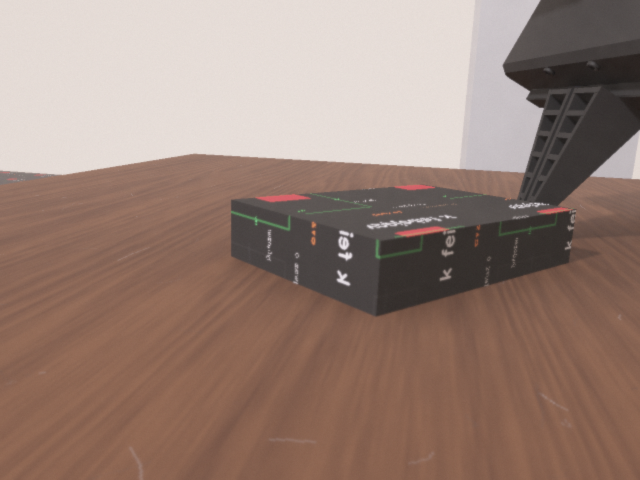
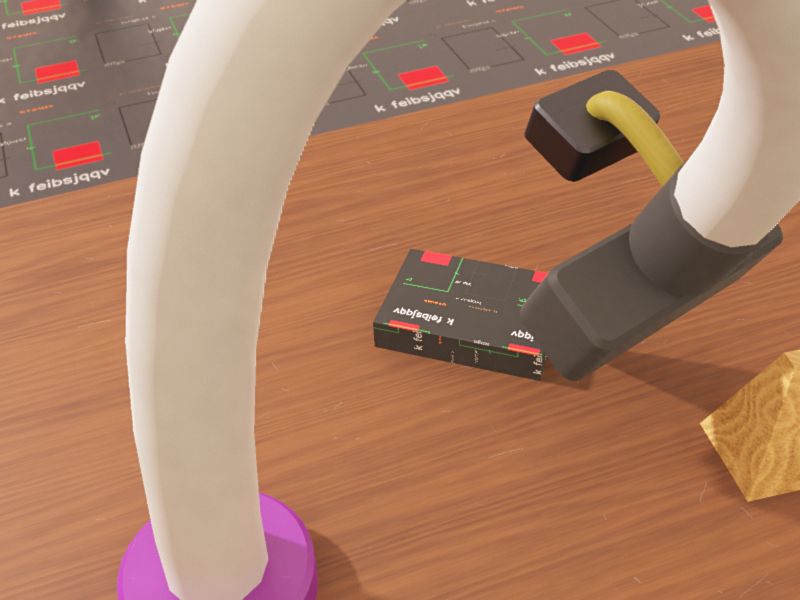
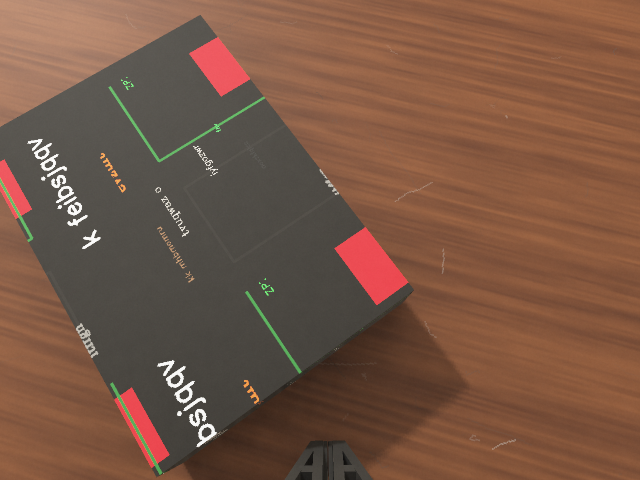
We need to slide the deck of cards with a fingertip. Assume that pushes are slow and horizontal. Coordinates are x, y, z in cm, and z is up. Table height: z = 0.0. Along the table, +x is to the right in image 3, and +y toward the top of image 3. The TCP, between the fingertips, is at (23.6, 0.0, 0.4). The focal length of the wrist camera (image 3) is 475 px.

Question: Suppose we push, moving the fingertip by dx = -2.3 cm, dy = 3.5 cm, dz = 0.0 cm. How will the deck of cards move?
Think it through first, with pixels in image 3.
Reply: The push goes from (327, 448) to (241, 307).
In image 3, it goes mostly up.
The center of mass is at (192, 224). Projected to the push's height, it's at (197, 231).
The push's line passes through the center of mass.
Pushing up, through the center of mass, slides it with almost no turn.
Answer: It slides along with almost no turn.

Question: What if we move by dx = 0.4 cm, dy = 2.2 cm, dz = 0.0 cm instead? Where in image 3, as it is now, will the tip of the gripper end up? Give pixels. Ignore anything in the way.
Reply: (343, 355)

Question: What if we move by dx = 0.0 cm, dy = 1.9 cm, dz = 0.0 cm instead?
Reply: (327, 367)

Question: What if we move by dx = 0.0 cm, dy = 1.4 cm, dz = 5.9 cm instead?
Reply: (328, 395)
